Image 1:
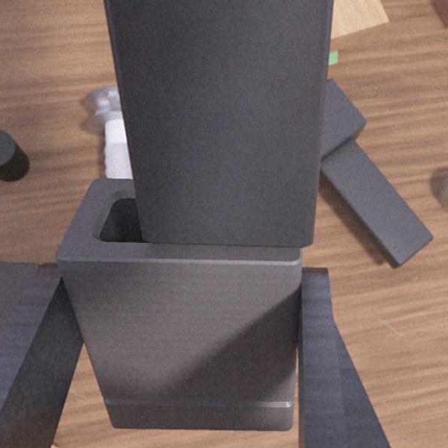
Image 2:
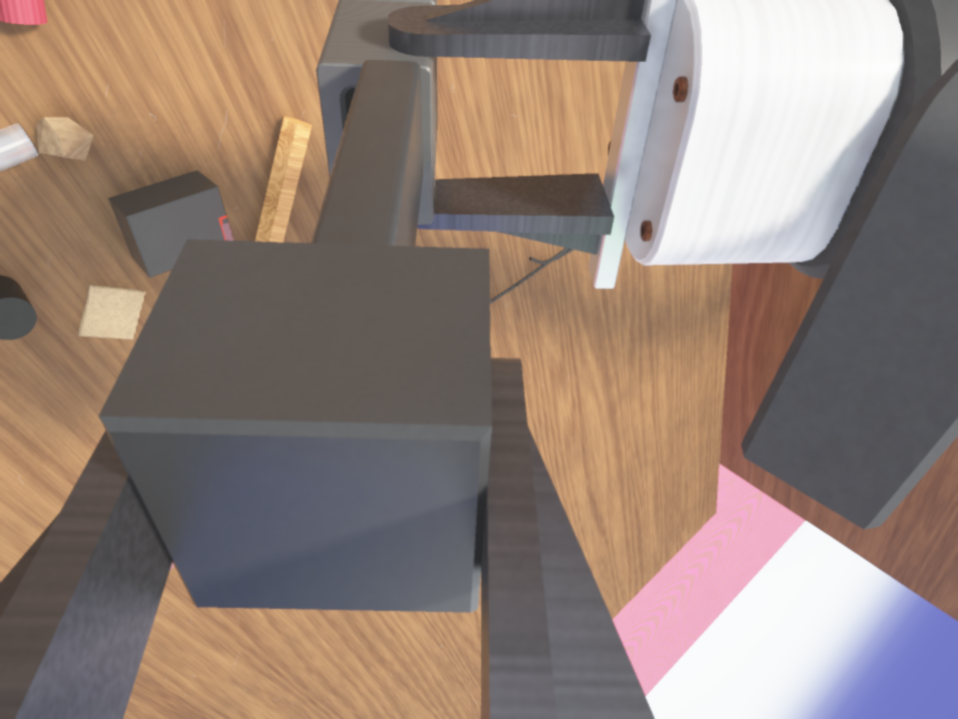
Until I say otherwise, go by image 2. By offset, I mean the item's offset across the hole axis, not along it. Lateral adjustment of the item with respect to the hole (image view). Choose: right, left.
Left
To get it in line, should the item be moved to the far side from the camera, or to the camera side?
To the far side from the camera, 7.9 mm.
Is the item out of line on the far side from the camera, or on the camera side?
On the camera side, 7.9 mm.
